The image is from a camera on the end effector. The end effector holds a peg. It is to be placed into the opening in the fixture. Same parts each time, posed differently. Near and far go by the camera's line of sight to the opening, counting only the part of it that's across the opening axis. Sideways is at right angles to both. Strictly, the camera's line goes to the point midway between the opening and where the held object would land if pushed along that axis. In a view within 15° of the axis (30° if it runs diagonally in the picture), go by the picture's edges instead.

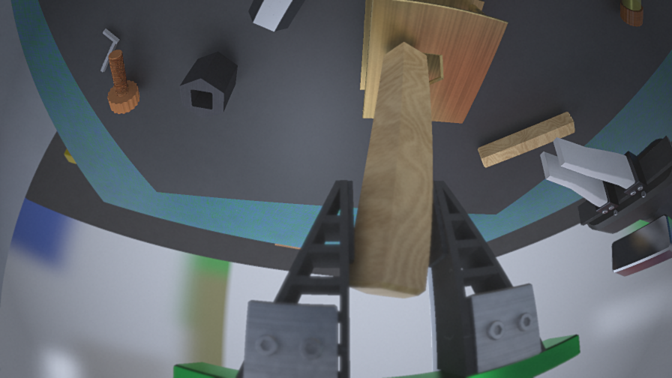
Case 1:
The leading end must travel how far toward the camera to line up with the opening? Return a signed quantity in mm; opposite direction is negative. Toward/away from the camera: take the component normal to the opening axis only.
-11.8
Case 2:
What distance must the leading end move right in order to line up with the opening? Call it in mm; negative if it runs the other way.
+5.7

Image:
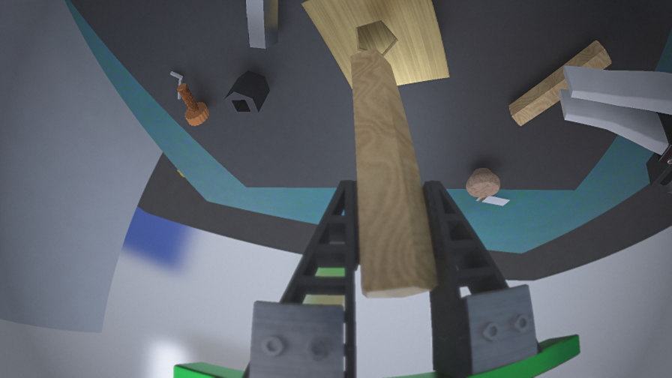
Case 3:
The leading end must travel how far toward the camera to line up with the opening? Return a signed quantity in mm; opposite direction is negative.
-2.0
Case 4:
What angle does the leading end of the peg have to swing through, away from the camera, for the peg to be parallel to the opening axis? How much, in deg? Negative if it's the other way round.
-6
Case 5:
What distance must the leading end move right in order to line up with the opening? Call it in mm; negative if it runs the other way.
+0.9

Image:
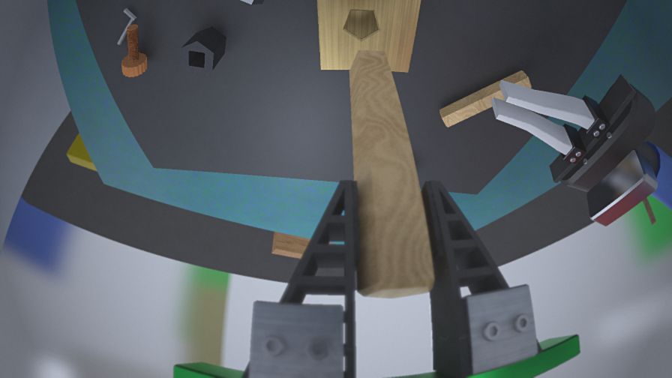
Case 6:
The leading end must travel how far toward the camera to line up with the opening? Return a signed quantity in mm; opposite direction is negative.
0.0
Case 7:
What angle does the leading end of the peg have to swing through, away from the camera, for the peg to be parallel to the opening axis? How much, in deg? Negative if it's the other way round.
0
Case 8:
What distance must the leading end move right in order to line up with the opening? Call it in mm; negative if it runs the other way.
0.0

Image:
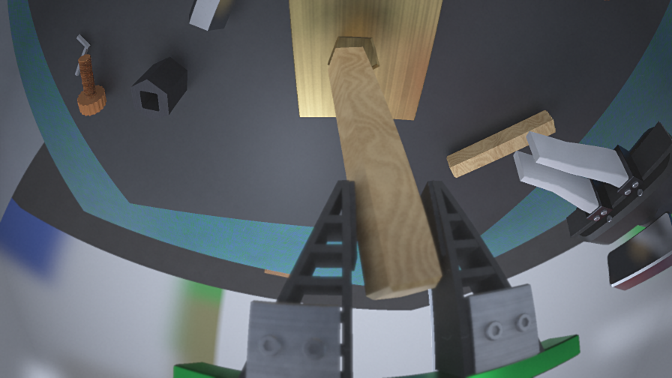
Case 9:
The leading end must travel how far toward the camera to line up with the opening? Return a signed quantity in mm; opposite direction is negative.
+1.2
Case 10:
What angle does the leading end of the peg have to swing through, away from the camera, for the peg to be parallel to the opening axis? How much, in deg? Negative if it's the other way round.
+6
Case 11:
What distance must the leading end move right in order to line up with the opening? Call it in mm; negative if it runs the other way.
+2.6

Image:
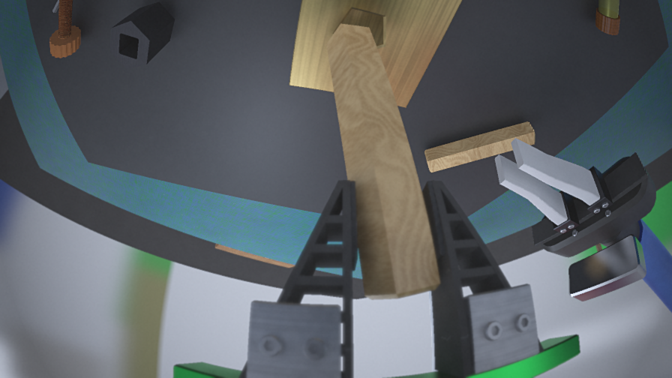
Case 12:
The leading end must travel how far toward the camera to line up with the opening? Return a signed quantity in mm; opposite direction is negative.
+0.8
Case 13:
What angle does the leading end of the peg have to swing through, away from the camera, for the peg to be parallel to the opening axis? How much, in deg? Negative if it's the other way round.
+13
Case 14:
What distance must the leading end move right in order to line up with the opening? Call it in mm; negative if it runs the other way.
+5.3

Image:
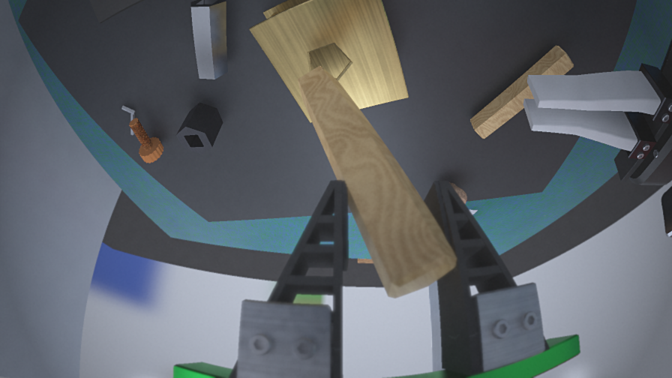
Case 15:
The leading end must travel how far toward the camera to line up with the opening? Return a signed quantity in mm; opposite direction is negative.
+1.8
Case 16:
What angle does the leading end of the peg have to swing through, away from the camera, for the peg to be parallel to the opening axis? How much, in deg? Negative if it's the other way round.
-11
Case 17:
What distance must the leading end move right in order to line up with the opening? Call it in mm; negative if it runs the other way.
+4.1

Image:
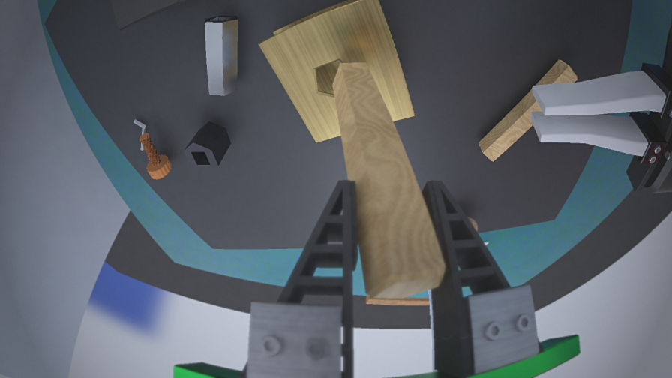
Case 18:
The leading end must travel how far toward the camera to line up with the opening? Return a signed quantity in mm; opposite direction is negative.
-8.0
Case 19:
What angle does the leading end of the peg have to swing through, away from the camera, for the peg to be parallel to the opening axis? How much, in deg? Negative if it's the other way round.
+2
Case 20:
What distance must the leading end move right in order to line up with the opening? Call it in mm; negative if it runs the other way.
-8.3

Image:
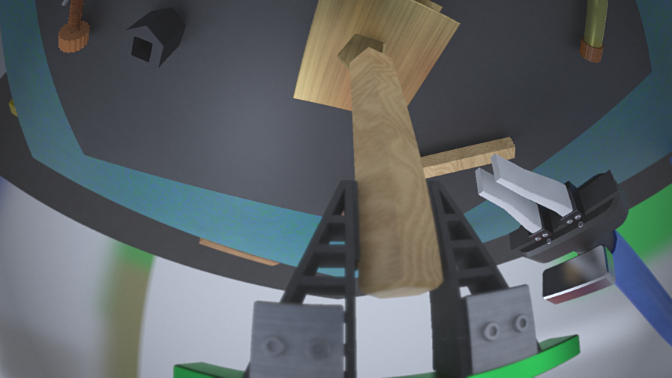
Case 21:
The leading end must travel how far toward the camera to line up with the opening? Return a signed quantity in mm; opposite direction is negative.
+0.9
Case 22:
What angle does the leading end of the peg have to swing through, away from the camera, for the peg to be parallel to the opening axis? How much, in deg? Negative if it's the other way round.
0
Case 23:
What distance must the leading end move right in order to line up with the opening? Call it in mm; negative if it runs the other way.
-2.8
